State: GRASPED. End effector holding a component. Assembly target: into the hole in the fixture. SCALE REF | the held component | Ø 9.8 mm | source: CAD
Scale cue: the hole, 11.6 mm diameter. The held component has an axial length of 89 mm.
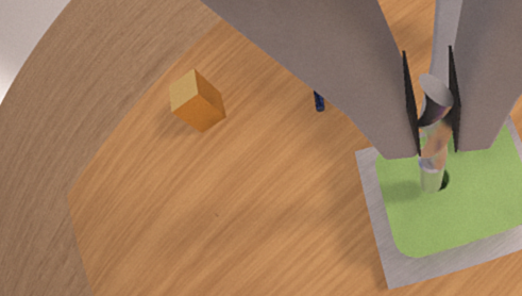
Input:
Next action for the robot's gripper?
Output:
Tilt the component's back end 3° to the left, pivoting on its lower end. Shift the component 2.9 mm to the right and 4.2 mm toward the top of the picture. Then push it straight in.
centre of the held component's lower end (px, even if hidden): (430, 183)
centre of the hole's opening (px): (436, 178)
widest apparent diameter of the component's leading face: 17 px
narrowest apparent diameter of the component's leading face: 16 px
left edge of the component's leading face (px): (421, 183)
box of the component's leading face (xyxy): [422, 175, 438, 191]
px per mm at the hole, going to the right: 2.1
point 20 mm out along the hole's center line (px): (436, 166)

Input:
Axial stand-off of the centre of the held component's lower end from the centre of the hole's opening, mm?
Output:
Unclear when looking along the axis: roughly 0 to 13 mm. A look from the side would help.
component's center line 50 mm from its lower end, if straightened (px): (425, 145)
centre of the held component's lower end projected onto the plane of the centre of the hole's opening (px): (430, 187)
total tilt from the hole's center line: 3°
